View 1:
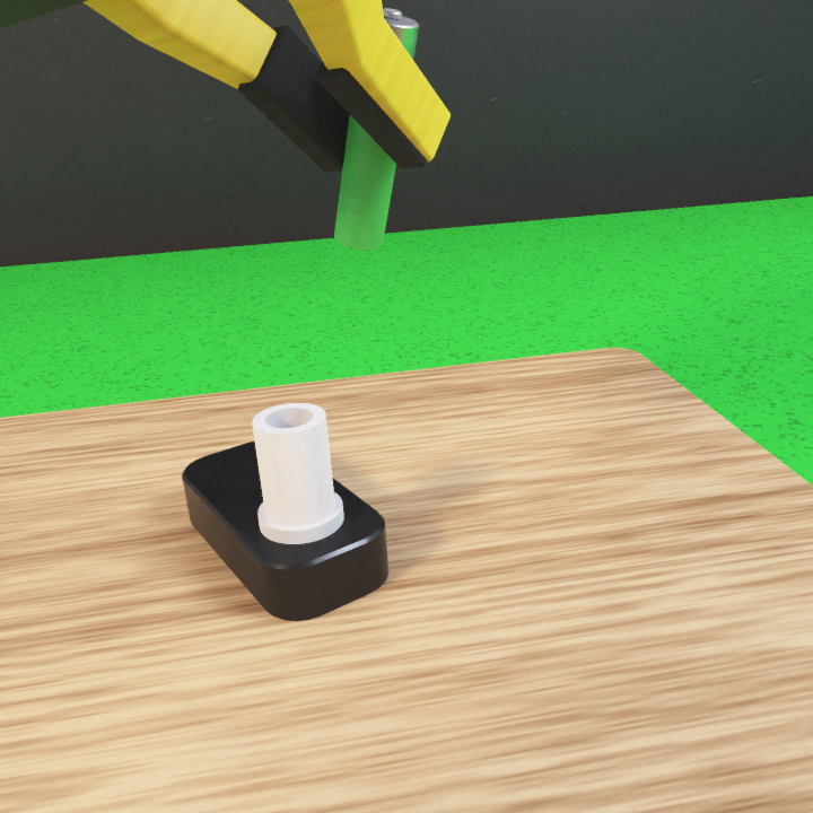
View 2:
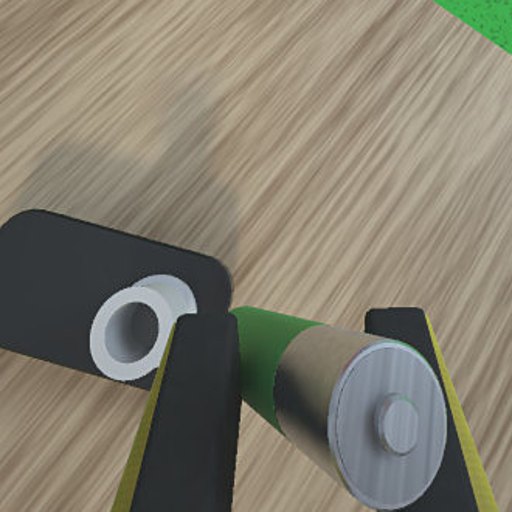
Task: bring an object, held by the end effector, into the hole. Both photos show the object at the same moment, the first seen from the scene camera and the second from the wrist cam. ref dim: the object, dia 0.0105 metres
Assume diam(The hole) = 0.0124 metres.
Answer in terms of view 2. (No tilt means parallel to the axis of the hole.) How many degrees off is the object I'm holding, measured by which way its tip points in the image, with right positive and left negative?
-17°
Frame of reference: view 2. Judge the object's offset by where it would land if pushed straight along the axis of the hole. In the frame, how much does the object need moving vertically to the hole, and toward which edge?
3.2 mm, toward the bottom edge
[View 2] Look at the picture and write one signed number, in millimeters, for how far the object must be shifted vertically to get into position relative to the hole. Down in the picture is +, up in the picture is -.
+3.2 mm
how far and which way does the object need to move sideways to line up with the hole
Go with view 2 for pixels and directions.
27.2 mm left
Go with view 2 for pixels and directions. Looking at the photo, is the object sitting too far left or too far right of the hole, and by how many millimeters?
Too far right, 27.2 mm
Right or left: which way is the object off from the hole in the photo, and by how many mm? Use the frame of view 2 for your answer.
Right, 27.2 mm
